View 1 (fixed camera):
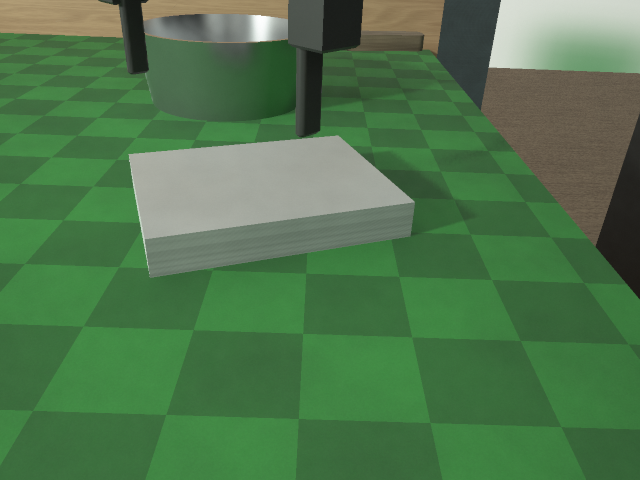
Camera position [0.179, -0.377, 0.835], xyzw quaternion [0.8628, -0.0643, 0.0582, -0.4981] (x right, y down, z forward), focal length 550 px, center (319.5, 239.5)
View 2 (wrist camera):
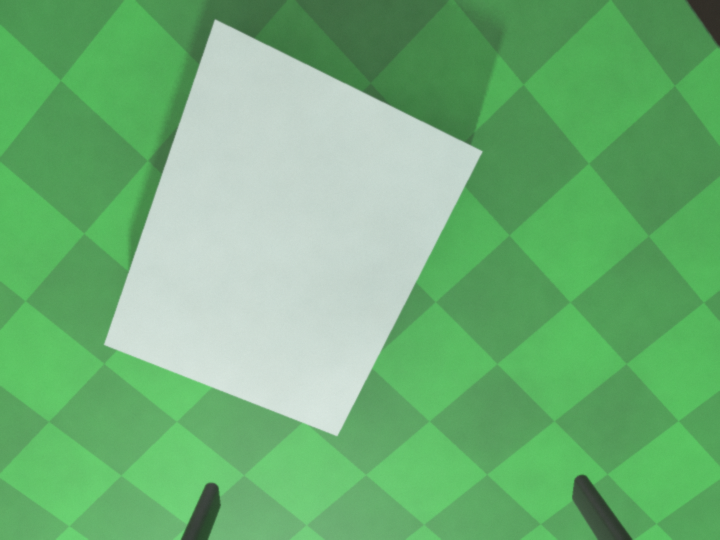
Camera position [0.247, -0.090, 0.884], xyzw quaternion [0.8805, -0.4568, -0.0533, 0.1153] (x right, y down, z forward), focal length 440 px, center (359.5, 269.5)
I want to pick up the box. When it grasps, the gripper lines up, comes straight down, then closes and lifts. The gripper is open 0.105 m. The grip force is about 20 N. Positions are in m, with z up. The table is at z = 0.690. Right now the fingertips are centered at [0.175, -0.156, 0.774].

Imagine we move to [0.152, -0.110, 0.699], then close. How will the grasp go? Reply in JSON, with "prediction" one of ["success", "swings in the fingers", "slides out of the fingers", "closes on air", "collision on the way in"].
{"prediction": "slides out of the fingers"}

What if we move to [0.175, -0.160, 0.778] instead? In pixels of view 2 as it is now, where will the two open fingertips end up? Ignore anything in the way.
[227, 510] and [587, 503]

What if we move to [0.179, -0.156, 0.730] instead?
[259, 403] and [524, 398]
